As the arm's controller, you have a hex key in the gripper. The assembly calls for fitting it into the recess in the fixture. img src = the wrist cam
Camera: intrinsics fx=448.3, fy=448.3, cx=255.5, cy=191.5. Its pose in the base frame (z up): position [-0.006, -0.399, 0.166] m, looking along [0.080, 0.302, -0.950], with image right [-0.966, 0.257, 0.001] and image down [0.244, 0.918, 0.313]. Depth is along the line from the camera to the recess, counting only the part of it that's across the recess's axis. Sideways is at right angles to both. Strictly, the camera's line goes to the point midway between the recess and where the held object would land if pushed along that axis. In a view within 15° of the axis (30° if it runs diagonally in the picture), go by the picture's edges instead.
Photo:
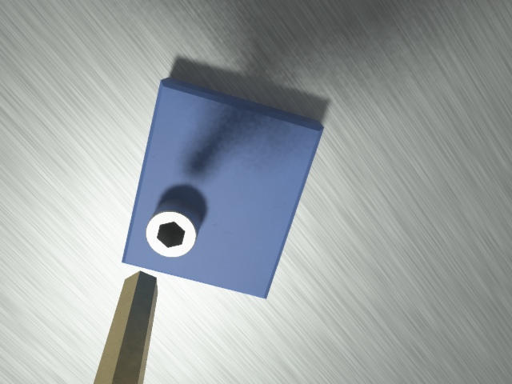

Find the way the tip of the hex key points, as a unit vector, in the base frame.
[0.10, -0.07, -0.99]
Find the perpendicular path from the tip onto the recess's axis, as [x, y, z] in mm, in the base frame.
[-3.0, -1.0, 0.0]
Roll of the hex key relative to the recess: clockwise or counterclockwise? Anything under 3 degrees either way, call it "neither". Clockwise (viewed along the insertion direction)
Counterclockwise
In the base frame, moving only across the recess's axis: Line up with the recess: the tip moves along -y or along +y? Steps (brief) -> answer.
Move right ≈ 1.6 mm, along [-0.76, 0.65, 0.00]
Move to the far side ≈ -2.7 mm, along [0.65, 0.76, 0.00]
y: 1.6 × 0.65 + -2.7 × 0.76 = -1.0 mm
So: -y
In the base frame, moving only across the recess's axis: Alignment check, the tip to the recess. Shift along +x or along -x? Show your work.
Move right ≈ 1.6 mm, along [-0.76, 0.65, 0.00]
Move to the far side ≈ -2.7 mm, along [0.65, 0.76, 0.00]
x: 1.6 × -0.76 + -2.7 × 0.65 = -3.0 mm
So: -x
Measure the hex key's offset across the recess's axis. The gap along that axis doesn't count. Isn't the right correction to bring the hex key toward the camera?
Yes
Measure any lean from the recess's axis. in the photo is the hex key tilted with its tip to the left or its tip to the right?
left
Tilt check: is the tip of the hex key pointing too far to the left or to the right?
left
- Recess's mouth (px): (170, 234)
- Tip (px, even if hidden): (141, 284)
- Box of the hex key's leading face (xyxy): [127, 272, 155, 297]
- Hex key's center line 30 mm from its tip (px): (124, 361)
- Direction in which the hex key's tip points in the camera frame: [-0.11, -0.35, 0.93]
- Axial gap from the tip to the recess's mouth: 30.2 mm
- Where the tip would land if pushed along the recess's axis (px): (163, 239)
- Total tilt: 7 degrees
